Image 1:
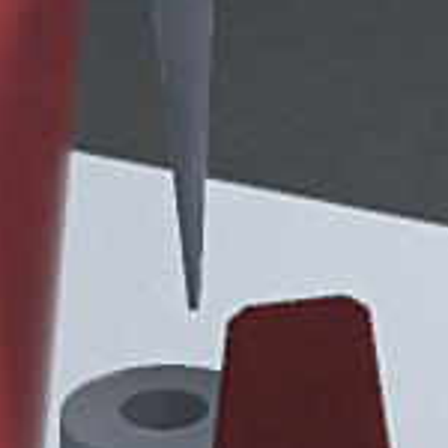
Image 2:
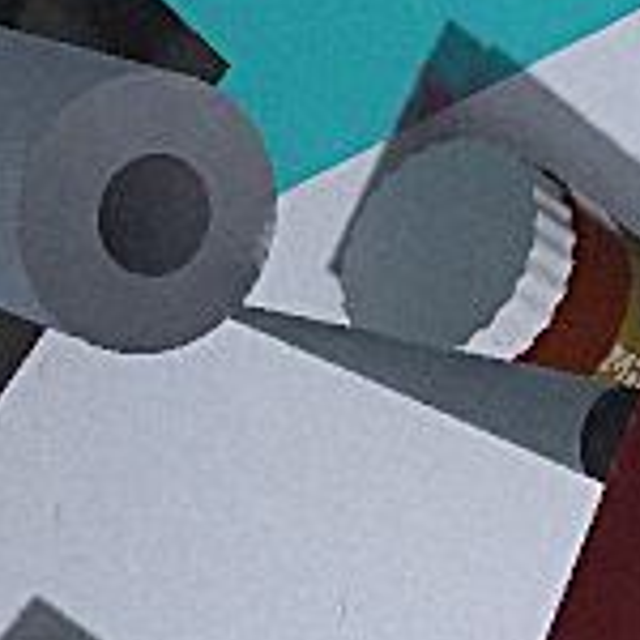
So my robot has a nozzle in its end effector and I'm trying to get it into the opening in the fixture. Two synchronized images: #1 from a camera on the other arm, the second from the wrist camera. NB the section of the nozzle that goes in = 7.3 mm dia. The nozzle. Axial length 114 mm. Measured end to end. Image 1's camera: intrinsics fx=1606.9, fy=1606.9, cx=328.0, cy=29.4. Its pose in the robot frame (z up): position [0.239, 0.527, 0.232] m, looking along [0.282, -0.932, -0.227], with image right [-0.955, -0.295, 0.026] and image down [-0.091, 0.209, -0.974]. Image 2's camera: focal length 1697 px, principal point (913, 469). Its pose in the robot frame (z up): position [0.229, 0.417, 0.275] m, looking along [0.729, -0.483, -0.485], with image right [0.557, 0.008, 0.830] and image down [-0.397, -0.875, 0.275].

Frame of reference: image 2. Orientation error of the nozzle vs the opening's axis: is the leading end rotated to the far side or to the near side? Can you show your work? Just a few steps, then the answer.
If it were straight, the nozzle would be seen about 39° from end-on
It's seen about 41° from end-on
Its back end leans 41 - 39 = 2° to the far side, so its leading end points to the near side
Final answer: near side
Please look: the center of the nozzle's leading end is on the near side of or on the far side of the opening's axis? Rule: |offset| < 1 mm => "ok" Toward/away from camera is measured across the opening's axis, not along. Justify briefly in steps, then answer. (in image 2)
Image 2: leading end at (233, 310), opening at (156, 215)
Image 1: leading end at (194, 308), opening at (164, 408)
Let g be the gap along the axis, d the offset away from image 2's camera, and s the offset downward in image 2
s ≈ 5.4 mm
In image 2 it looks 7.8 mm out along the axis: 0.59 g + 0.81 d - 0.02 s = 7.8
In image 1 it looks 11.6 mm out along the axis: 0.9 g + 0.38 d + 0.24 s = 11.6
Solving: g = 10.6 mm, d = 2.1 mm
Final answer: far side
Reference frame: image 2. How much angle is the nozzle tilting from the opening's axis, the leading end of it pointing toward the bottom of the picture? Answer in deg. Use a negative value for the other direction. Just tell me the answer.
1
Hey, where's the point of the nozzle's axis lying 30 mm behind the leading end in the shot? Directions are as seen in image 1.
(185, 63)
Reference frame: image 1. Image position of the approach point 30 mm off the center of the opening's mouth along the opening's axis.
(165, 166)
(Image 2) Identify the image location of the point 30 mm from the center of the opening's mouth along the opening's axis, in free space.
(396, 295)
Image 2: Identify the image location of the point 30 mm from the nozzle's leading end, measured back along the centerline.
(503, 398)
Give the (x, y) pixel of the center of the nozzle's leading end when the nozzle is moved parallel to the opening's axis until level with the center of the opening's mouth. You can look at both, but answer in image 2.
(154, 282)
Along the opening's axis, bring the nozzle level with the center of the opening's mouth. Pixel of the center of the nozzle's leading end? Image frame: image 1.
(193, 390)
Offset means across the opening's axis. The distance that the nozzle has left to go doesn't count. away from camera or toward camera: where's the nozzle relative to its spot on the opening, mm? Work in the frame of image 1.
away from camera, 4.6 mm
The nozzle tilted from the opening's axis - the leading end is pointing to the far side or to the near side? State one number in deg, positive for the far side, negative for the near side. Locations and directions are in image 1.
-1
